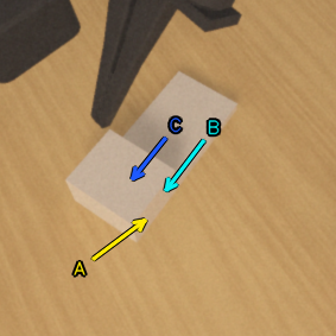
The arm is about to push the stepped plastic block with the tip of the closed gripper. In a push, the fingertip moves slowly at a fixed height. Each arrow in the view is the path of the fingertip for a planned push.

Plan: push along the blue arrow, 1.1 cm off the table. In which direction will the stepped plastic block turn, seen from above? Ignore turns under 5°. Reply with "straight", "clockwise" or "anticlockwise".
straight
